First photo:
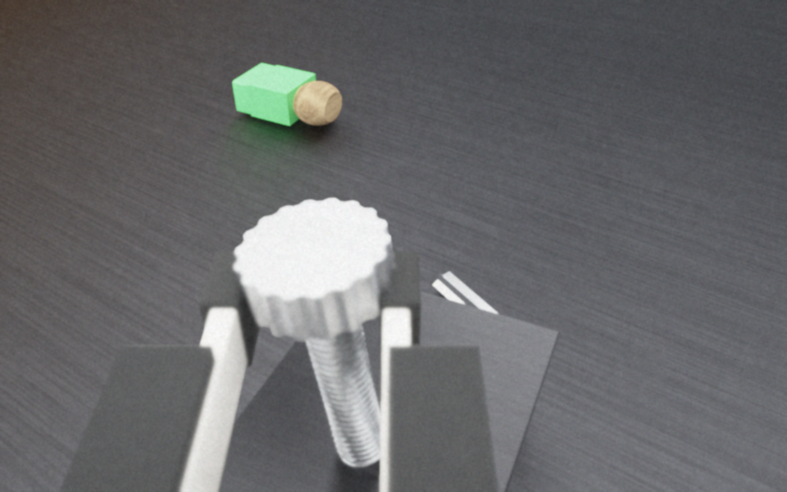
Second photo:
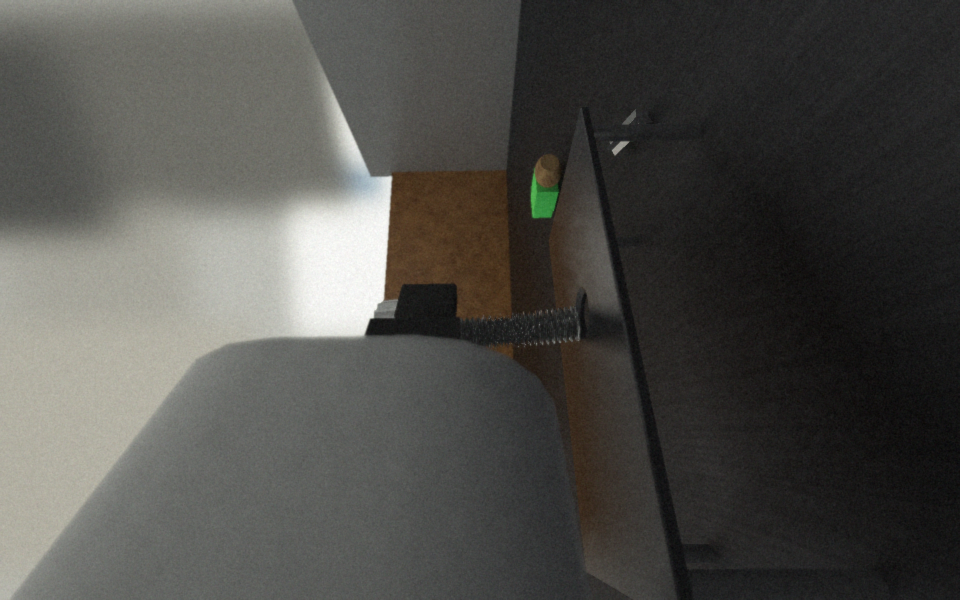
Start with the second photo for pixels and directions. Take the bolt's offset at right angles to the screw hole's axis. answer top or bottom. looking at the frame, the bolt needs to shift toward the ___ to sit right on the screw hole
top

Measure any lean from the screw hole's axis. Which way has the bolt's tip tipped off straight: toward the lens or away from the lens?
Toward the lens, by 4°.

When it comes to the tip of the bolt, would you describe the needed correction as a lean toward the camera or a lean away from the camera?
Away

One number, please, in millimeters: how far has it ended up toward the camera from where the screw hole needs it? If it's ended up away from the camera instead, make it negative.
-2.9 mm

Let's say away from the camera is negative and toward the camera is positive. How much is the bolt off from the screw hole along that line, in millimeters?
-2.9 mm

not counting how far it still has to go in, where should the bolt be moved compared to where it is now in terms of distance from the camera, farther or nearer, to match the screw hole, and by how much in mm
nearer, 2.9 mm

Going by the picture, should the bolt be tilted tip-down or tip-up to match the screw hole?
tip-down

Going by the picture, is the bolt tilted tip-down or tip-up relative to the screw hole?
tip-up

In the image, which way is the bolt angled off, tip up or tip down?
Tip up
